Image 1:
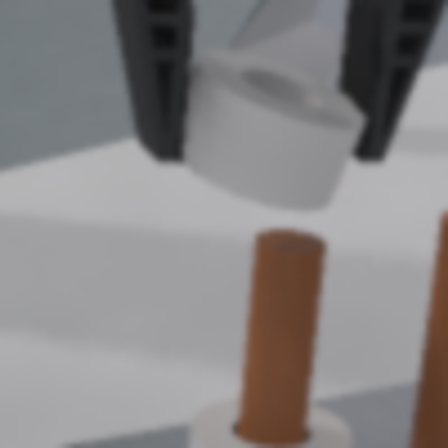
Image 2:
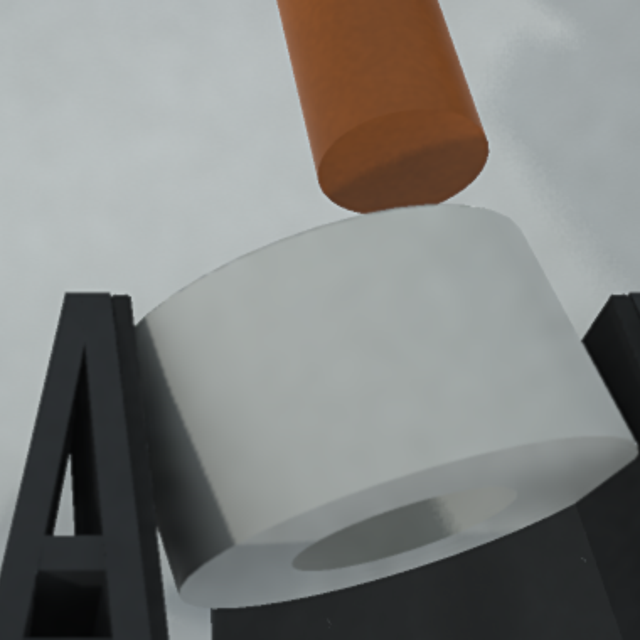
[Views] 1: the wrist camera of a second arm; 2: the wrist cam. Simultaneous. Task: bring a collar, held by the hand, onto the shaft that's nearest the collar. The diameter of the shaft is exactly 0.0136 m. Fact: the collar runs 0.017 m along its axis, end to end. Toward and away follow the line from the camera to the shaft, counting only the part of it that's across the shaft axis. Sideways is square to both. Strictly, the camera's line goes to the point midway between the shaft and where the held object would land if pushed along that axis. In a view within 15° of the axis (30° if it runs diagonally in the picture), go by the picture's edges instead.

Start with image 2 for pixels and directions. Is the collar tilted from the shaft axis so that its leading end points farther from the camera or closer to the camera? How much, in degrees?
closer, 13°
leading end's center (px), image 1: (249, 169)
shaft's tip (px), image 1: (290, 240)
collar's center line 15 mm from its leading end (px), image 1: (278, 95)
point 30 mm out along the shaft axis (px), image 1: (306, 84)
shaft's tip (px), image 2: (402, 164)
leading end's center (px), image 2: (312, 315)
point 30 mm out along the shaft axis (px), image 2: (502, 511)
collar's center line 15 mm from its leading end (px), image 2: (393, 509)
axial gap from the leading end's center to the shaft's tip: 14.1 mm
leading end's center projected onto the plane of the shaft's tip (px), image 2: (282, 170)
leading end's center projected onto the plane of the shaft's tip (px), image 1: (242, 243)
